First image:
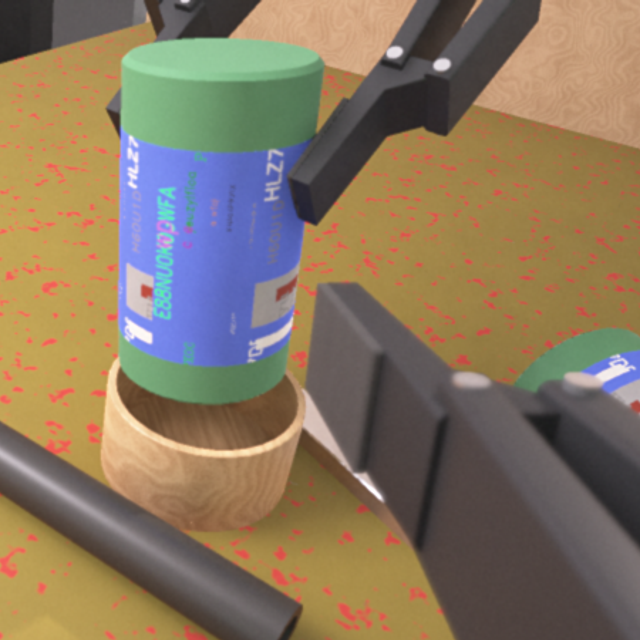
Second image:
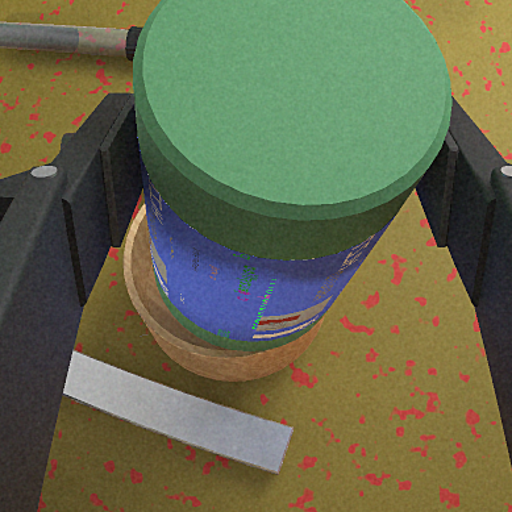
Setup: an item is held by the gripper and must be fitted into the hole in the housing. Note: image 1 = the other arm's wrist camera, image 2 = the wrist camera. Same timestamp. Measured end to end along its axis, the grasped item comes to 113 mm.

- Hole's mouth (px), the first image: (206, 388)
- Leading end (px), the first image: (201, 362)
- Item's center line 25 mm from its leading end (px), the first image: (205, 303)
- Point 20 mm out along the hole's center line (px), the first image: (214, 345)
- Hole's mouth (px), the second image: (227, 254)
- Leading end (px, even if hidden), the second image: (247, 261)
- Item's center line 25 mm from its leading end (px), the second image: (254, 233)
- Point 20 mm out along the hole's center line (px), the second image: (223, 231)
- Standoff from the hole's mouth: 6 mm
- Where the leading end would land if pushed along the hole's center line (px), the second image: (247, 267)
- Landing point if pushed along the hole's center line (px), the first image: (198, 374)

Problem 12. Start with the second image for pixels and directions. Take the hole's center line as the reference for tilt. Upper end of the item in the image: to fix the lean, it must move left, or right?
left

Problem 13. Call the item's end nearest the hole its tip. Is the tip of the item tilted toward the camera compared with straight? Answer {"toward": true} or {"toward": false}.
{"toward": false}

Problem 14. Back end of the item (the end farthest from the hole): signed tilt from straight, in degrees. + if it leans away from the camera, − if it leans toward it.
-3°

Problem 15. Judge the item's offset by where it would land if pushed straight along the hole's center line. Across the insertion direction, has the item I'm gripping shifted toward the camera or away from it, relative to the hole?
It has shifted toward the camera.

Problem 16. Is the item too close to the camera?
Yes.

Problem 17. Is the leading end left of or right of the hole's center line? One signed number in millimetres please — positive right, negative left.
6

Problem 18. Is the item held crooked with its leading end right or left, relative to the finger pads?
Left

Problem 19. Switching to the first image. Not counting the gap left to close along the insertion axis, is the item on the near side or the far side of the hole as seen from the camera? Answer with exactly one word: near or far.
far

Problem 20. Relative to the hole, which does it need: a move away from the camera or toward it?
toward
